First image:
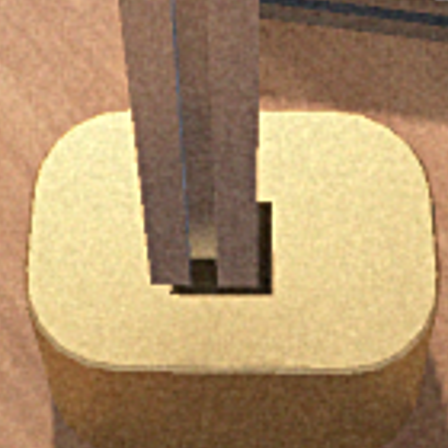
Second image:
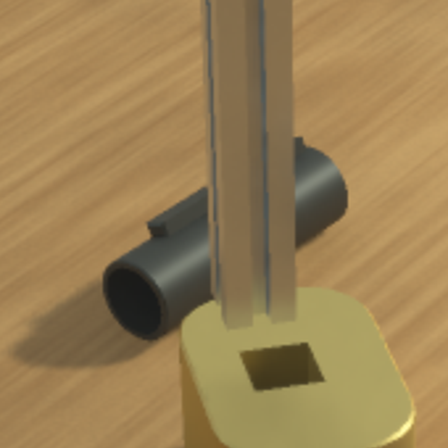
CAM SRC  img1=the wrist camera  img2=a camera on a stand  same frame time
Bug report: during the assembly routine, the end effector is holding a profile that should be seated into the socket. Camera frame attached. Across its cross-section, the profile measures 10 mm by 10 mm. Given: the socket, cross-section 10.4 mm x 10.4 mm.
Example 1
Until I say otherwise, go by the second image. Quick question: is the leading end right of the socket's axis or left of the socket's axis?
Left

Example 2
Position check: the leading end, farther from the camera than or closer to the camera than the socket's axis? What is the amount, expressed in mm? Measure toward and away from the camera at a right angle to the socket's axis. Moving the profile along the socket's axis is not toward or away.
Farther, 1 mm

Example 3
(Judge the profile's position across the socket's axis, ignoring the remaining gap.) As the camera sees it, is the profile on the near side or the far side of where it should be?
the far side
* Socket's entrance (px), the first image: [222, 247]
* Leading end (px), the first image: [204, 236]
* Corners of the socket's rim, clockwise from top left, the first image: [173, 200], [272, 201], [273, 296], [170, 295]
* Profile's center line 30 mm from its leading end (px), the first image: [196, 72]
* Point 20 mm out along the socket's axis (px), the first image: [218, 152]
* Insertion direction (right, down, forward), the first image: [0.05, 0.64, 0.77]
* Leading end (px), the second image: [253, 306]
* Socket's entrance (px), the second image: [281, 366]
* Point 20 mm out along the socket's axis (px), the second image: [279, 247]
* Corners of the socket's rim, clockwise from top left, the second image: [238, 351], [307, 342], [325, 381], [254, 391]
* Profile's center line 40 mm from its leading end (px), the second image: [247, 50]
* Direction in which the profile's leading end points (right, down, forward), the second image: [-0.04, 0.74, 0.67]
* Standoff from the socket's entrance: 10 mm
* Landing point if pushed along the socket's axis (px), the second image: [255, 364]
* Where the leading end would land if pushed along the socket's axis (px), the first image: [206, 279]
